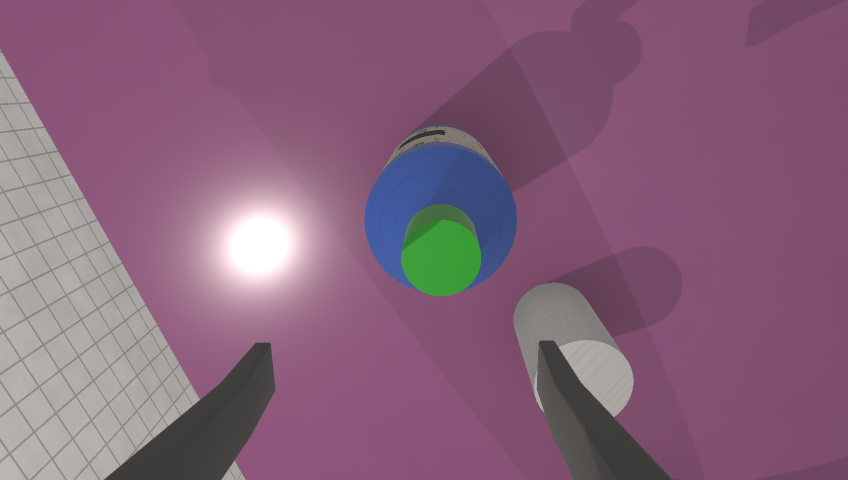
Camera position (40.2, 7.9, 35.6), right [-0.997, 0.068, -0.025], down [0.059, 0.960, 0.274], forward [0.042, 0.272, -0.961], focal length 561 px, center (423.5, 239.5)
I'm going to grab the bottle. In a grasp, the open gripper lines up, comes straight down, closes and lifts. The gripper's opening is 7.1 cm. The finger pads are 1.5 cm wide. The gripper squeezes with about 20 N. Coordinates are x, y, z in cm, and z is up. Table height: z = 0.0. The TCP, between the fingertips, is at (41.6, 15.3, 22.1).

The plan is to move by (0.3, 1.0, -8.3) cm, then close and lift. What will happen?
A finger catches its edge, and pushes it aside.

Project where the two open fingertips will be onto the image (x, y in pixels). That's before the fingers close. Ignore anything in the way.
(326, 291) and (497, 290)

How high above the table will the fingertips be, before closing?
13.8 cm

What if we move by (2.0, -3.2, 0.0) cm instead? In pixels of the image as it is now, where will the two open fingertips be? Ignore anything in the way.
(179, 260) and (456, 257)

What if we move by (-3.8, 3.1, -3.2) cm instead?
(425, 397) and (638, 397)
